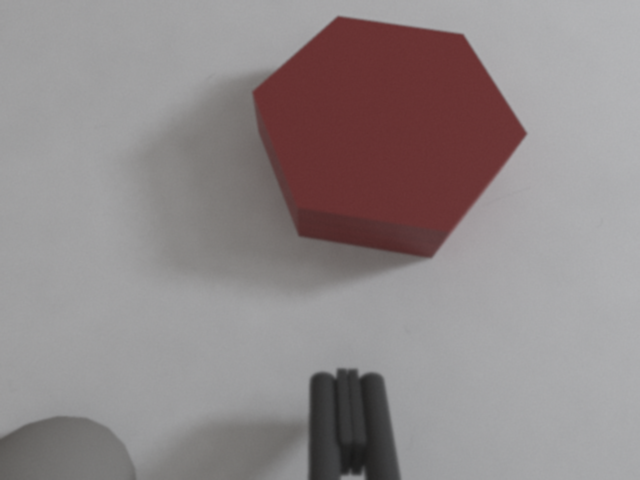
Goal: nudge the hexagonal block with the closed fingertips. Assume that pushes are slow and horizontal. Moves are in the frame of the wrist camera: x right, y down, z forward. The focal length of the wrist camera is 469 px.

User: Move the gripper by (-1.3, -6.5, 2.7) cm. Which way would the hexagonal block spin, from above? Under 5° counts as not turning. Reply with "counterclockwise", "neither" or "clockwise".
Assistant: clockwise

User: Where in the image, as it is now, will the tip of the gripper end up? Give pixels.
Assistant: (295, 139)

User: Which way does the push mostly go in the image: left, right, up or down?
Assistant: up

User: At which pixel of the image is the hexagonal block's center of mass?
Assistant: (383, 132)

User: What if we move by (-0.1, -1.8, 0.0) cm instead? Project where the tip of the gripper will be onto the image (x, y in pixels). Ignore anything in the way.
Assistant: (341, 308)
